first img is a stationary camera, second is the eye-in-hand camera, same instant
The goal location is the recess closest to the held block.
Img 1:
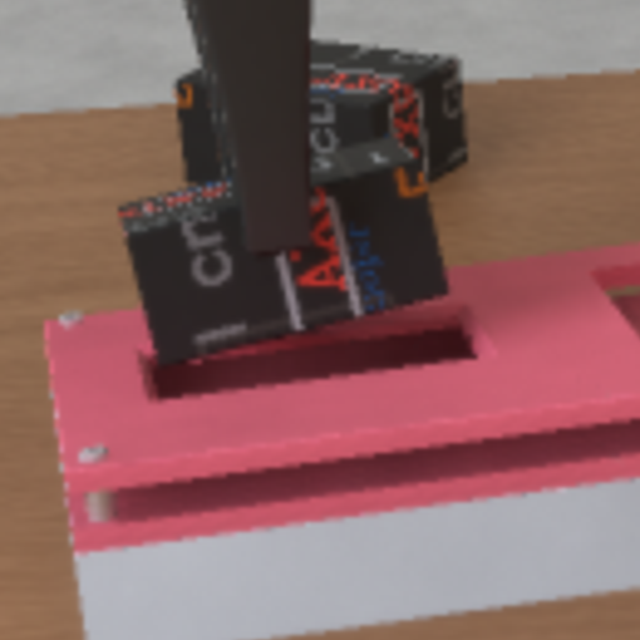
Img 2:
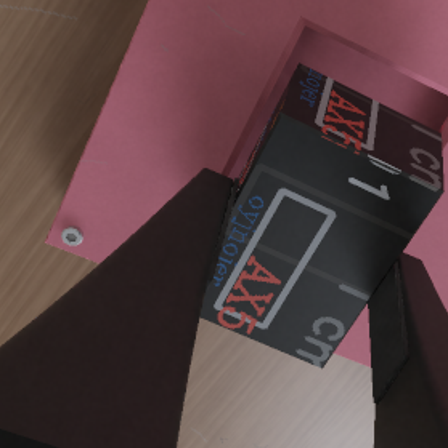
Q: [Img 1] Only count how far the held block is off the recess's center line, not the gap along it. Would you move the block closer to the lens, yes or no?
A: Yes
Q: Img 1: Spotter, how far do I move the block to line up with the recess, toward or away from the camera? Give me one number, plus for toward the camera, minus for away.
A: +1.0 mm
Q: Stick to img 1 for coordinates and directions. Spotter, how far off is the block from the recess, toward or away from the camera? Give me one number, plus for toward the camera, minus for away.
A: -1.0 mm
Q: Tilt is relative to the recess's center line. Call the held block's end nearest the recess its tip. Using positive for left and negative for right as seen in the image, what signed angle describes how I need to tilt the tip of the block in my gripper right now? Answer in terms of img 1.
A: 7°
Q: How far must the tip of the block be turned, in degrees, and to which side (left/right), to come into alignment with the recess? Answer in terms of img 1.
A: 7 degrees, left
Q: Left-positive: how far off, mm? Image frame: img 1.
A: 2.0 mm
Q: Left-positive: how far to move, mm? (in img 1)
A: -2.0 mm
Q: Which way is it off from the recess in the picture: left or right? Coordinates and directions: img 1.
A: Left
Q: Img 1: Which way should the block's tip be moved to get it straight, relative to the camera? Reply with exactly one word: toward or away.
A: away
